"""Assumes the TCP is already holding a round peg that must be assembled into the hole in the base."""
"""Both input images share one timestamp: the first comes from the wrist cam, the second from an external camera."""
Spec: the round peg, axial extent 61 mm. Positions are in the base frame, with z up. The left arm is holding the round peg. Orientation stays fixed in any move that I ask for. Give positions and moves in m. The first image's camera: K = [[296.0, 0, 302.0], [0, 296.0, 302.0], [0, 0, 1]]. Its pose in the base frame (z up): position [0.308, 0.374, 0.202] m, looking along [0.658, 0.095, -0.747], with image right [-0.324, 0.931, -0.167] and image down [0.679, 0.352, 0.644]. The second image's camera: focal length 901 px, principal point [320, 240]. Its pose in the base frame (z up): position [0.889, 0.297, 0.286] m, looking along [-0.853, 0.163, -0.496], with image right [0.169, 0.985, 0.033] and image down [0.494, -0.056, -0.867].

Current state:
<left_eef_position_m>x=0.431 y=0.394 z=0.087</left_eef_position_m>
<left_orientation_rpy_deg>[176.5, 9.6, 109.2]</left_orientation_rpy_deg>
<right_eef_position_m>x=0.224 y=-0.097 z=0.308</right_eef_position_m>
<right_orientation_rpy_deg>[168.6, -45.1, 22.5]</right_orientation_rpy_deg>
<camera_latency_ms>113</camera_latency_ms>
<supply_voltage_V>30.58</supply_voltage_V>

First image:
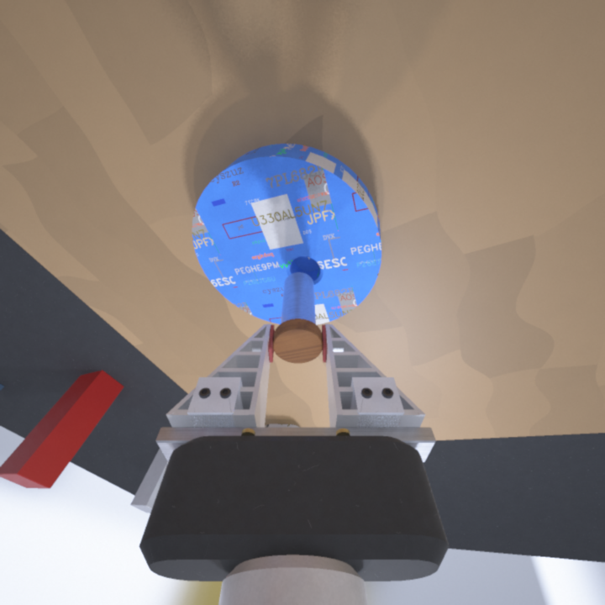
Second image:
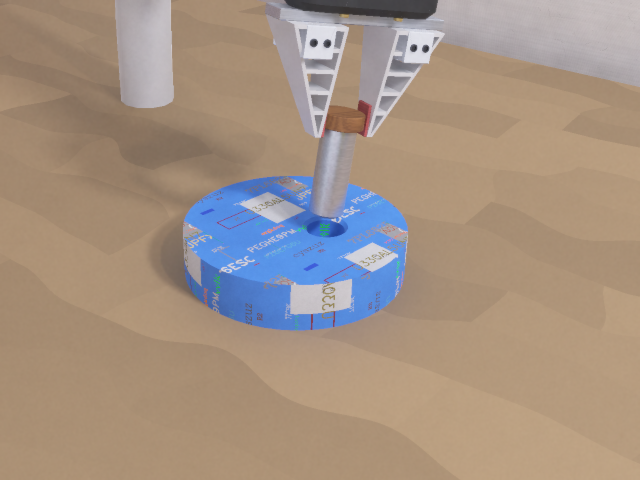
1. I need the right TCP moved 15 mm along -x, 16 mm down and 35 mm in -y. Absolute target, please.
x=0.209 y=-0.132 z=0.292
